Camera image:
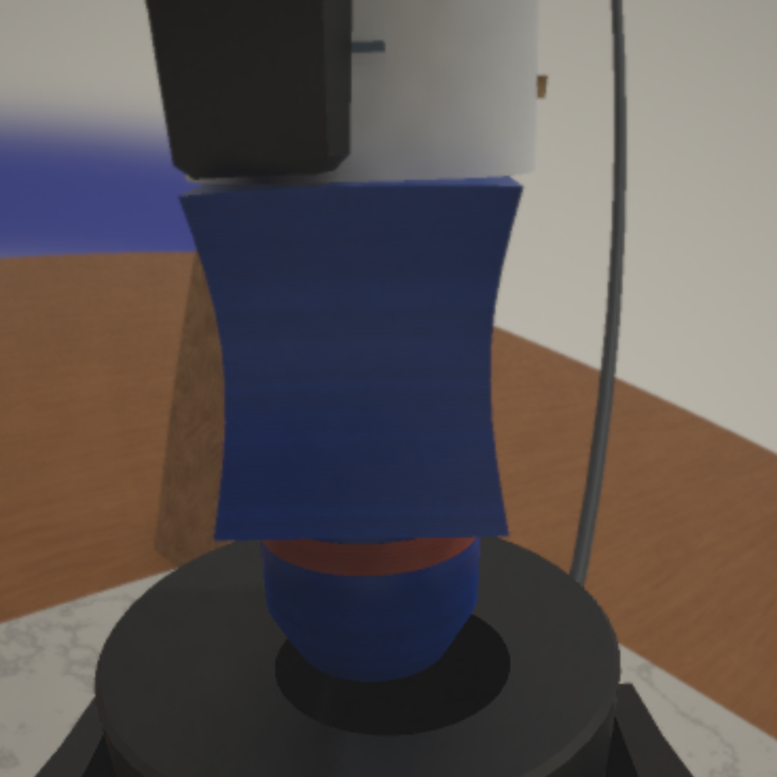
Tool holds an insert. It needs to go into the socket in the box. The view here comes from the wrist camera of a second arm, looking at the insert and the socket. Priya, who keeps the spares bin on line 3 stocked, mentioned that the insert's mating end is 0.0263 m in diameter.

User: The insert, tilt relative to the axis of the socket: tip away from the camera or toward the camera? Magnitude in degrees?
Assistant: 0°
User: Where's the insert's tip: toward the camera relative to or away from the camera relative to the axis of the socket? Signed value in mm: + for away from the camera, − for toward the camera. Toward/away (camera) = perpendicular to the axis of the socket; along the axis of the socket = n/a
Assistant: 3.0
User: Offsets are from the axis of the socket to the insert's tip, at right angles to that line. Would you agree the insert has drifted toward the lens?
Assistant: No
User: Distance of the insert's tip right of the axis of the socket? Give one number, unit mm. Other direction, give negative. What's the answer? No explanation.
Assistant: -2.3
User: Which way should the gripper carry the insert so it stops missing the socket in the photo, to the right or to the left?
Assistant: It should carry it to the right.
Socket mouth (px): (392, 659)
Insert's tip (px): (373, 635)
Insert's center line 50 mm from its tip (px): (361, 238)
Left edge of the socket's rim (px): (275, 664)
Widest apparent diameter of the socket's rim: 236 px
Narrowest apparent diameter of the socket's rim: 137 px
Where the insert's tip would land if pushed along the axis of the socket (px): (374, 646)
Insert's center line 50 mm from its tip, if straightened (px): (356, 237)
